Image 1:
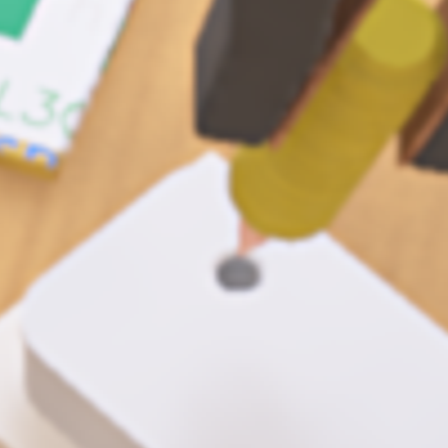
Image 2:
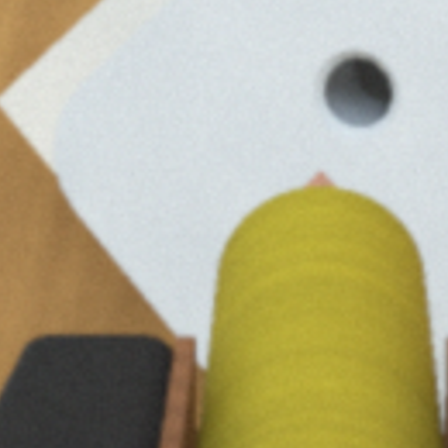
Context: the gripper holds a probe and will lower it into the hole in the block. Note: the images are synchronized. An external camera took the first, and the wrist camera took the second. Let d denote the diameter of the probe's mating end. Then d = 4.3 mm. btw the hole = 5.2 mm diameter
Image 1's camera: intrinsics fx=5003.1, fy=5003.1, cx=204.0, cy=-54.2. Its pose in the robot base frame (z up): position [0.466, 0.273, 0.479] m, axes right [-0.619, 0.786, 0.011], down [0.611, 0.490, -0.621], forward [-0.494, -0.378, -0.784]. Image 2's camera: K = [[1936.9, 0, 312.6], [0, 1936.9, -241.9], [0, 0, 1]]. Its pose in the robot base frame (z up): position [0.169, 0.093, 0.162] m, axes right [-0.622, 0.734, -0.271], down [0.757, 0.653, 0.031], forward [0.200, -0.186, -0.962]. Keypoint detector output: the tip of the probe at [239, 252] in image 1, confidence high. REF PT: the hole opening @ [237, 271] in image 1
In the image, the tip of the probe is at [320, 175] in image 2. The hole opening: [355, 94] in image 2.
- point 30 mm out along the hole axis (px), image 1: [242, 109]
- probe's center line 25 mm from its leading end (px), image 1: [307, 152]
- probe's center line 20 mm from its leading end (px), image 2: [321, 313]
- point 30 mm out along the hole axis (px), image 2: [227, 196]
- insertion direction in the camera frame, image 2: [0.27, -0.03, 0.96]
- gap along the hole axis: 9 mm
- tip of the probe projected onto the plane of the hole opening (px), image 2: [353, 146]
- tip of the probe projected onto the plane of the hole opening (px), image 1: [237, 300]
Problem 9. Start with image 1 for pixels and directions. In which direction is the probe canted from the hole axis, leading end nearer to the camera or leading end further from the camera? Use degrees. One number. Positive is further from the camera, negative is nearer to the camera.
8.6
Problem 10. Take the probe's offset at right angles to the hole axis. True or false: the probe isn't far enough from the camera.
True
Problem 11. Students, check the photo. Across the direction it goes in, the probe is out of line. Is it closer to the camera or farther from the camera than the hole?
Closer
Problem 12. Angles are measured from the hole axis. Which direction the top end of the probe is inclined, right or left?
It is inclined to the right.
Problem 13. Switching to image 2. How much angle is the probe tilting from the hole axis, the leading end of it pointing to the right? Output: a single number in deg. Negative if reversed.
-15.3
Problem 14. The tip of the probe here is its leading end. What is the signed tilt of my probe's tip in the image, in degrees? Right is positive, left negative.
-15.3°
